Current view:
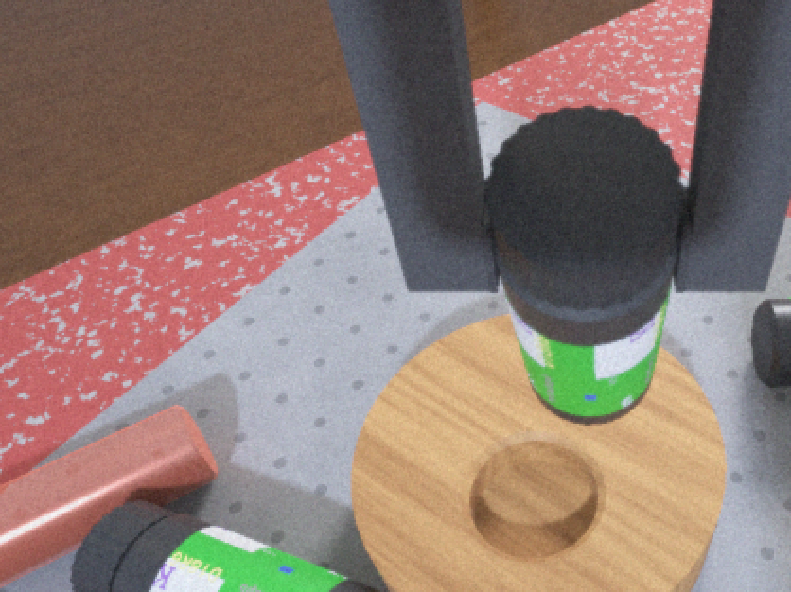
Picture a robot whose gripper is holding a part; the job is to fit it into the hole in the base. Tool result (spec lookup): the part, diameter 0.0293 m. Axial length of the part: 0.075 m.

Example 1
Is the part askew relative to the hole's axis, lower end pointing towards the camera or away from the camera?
away

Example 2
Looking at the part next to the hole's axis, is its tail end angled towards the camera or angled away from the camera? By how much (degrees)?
17° towards

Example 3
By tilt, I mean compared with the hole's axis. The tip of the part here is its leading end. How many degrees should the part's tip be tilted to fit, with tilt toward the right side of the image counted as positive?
-2°

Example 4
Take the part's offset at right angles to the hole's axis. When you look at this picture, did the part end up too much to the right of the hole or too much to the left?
right

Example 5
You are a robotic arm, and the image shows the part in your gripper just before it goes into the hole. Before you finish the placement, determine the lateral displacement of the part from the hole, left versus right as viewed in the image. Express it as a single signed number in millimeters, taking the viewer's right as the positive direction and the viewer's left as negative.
+15.8 mm

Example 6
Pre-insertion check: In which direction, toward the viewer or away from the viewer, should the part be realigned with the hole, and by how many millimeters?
Toward the viewer, 9.6 mm

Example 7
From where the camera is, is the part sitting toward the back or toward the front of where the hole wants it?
back
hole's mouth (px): [533, 492]
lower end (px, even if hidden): [590, 366]
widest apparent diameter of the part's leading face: 108 px
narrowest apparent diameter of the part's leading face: 102 px
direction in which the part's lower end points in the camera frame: [0.02, 0.38, 0.92]
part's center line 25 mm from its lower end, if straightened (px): [591, 294]
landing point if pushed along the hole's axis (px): [590, 457]
